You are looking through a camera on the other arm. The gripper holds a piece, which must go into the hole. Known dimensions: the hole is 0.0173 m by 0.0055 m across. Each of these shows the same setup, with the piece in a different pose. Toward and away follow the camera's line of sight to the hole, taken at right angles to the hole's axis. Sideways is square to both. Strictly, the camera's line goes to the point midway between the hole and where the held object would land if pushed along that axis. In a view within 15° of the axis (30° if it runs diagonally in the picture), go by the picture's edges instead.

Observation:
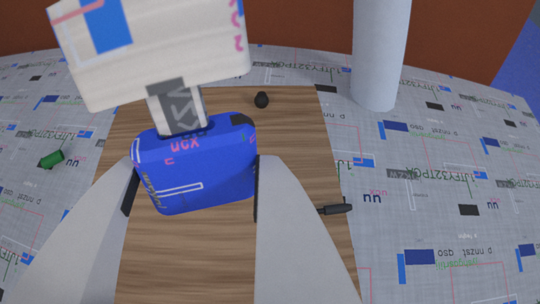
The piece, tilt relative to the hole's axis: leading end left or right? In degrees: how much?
right, 3.4°
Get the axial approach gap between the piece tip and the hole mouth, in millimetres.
0.6 mm

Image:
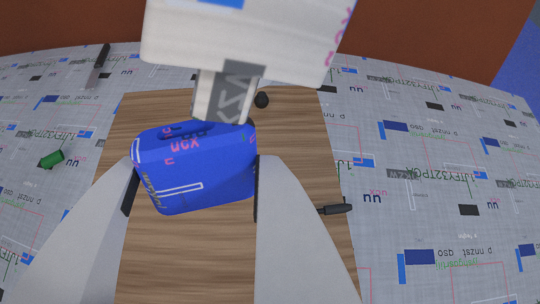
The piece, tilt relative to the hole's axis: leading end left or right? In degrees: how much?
left, 19.3°
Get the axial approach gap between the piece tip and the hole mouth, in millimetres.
5.1 mm

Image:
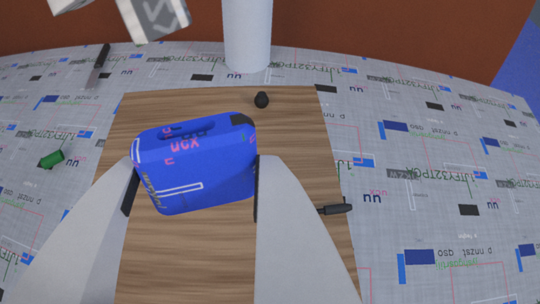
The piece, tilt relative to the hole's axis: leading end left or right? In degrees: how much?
right, 11.5°
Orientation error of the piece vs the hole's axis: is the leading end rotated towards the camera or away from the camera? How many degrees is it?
towards, 10.4°
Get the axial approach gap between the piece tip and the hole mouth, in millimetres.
28.0 mm

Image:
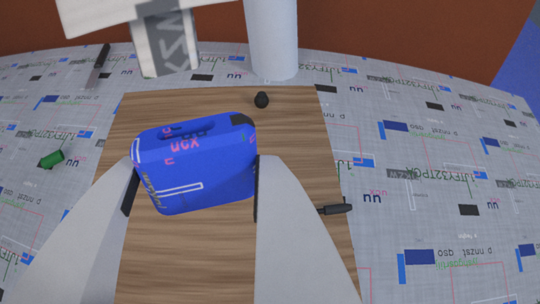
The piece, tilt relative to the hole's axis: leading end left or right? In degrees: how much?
0.0°
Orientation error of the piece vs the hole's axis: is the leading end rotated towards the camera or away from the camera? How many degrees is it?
0.0°
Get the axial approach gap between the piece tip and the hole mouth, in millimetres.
18.4 mm

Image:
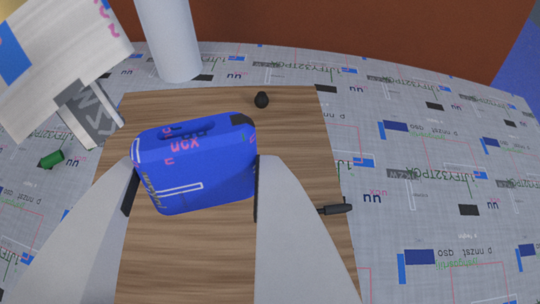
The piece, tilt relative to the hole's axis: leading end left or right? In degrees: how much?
right, 14.5°
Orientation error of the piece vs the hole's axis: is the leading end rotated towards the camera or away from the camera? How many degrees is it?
towards, 10.6°
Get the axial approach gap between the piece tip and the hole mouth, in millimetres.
2.0 mm

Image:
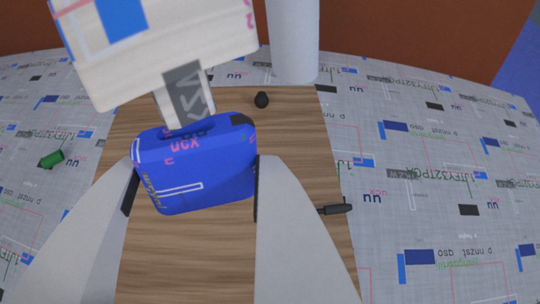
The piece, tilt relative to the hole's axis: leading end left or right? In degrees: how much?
right, 5.7°
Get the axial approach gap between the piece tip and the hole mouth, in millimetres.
2.9 mm

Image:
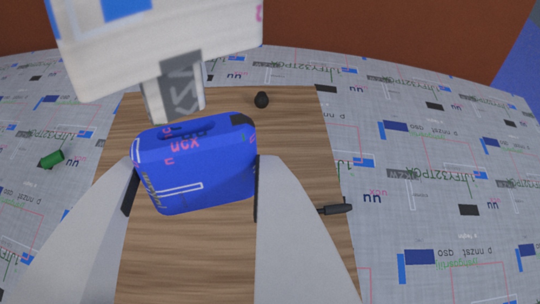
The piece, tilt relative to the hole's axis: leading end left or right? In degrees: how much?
left, 1.6°
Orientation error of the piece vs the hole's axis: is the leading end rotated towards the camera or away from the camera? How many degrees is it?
away, 4.0°
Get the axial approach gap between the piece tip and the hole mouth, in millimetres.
8.5 mm

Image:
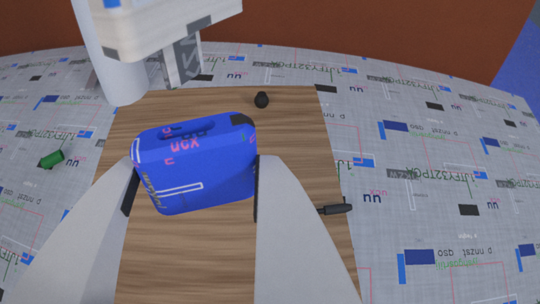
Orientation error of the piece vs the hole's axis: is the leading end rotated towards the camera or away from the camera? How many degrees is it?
away, 2.1°
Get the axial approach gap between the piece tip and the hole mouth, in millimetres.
8.9 mm
